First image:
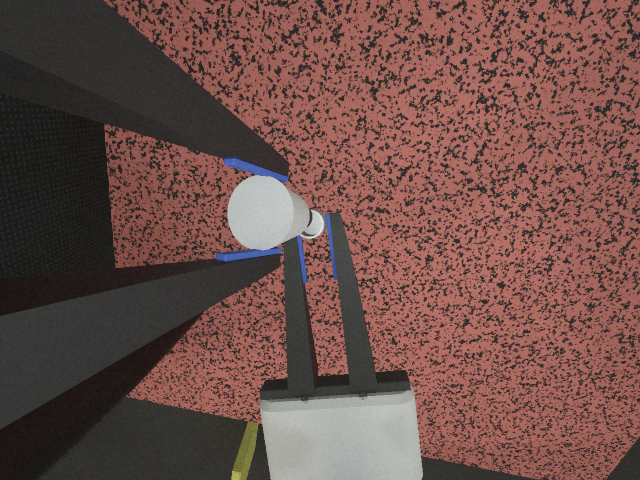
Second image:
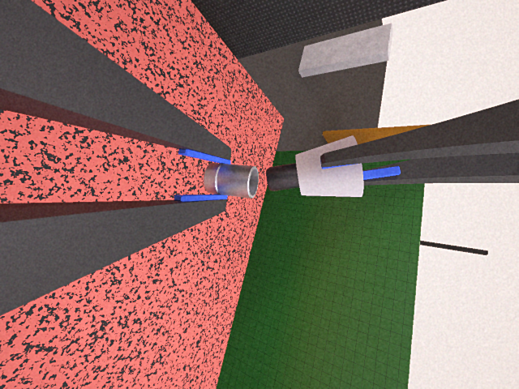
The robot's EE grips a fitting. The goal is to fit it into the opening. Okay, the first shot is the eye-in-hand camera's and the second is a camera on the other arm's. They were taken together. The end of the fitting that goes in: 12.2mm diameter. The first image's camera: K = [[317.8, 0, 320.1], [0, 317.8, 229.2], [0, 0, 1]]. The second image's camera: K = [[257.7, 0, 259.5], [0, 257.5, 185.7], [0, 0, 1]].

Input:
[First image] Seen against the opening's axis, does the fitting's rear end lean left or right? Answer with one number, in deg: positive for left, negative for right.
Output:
14
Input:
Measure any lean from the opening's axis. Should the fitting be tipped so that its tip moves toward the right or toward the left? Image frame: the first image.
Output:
Its tip should move toward the left.
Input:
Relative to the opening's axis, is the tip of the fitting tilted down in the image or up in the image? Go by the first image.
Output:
Down
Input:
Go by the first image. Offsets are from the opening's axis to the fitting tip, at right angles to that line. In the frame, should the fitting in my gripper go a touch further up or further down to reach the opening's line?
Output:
down
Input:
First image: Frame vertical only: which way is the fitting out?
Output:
Toward the top
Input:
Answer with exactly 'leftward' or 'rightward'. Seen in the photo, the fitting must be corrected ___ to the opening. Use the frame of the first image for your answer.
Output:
rightward
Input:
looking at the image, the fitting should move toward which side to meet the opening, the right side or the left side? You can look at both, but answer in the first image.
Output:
the right side
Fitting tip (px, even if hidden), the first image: (302, 216)
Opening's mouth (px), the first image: (309, 224)
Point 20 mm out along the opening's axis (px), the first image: (303, 225)
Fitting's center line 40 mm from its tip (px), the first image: (261, 213)
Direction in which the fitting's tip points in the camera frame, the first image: [0.34, 0.00, 0.94]
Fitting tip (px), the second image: (268, 179)
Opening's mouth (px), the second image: (253, 182)
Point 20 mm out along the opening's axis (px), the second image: (294, 186)
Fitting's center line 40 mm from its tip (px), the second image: (351, 167)
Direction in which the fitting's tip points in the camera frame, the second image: [-0.97, 0.14, 0.20]
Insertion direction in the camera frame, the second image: [-0.95, -0.10, 0.28]
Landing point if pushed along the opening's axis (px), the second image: (256, 178)
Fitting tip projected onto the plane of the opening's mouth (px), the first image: (304, 216)
